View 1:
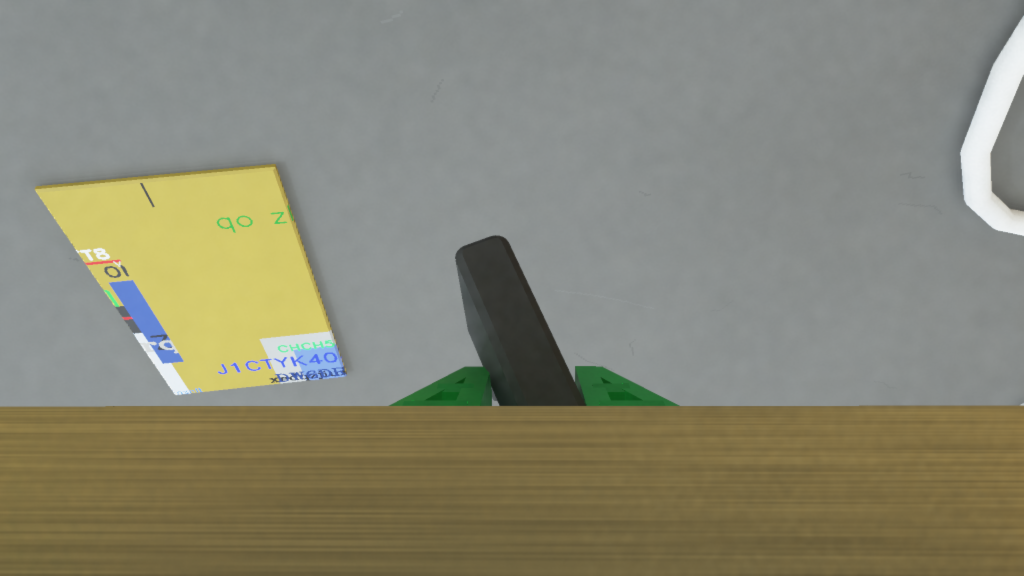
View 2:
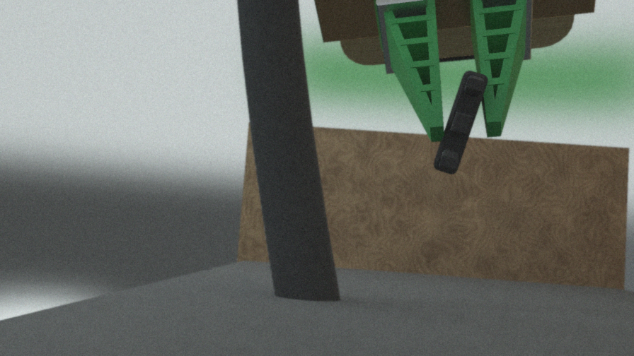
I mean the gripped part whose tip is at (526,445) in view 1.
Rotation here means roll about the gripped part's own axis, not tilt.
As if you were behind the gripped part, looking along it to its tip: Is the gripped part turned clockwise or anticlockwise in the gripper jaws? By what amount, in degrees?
anticlockwise, 22.6 degrees
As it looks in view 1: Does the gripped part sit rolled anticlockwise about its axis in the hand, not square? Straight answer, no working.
yes
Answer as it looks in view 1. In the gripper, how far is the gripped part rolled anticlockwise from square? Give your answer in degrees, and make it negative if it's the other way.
22.6
